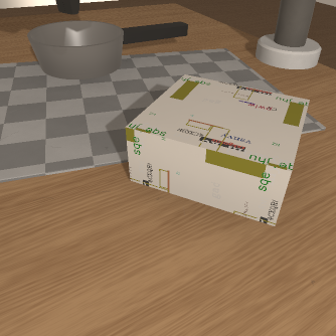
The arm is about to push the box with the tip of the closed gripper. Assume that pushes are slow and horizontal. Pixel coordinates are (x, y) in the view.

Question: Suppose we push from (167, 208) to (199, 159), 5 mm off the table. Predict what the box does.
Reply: It slides, and turns clockwise by about 15° (seen from above).
